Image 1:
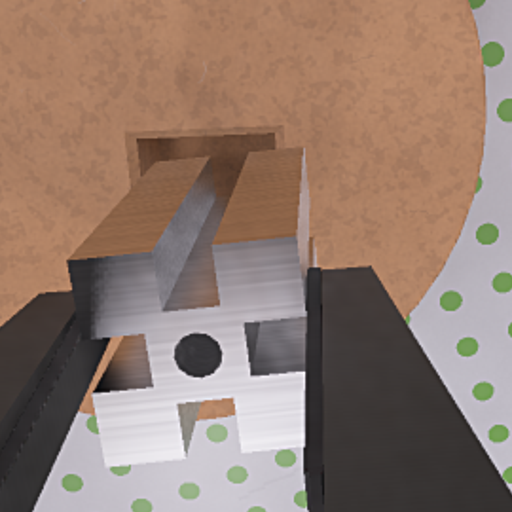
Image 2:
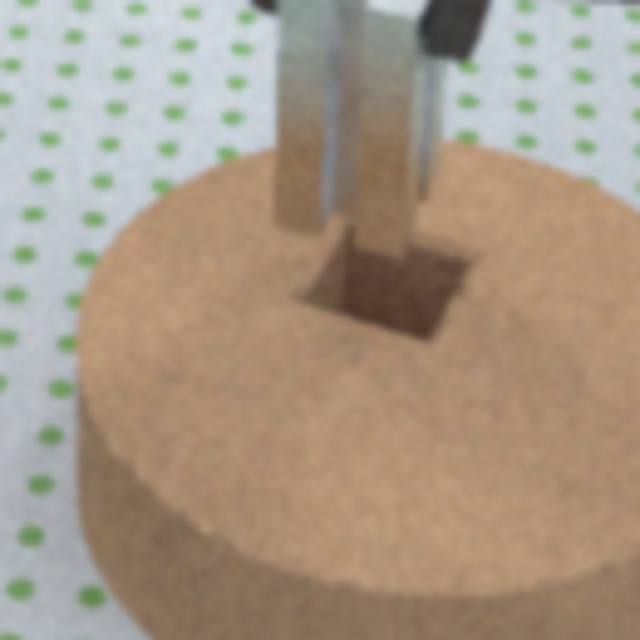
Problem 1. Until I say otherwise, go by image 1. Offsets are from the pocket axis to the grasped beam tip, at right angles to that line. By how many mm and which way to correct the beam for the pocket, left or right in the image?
4.7 mm left
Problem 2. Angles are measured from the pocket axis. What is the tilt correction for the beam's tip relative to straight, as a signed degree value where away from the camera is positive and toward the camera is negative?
-4.8°
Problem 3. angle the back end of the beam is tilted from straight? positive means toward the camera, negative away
+4.8°
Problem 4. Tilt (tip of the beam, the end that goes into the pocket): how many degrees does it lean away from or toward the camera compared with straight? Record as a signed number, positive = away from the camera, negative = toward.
4.8°
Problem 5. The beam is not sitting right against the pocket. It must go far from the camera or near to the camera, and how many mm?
Far from the camera, by 3.0 mm.
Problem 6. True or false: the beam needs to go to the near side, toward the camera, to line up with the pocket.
False
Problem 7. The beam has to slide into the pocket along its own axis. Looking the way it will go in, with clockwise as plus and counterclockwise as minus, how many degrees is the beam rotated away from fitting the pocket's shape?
-3.7°
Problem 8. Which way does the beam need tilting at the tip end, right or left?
Left
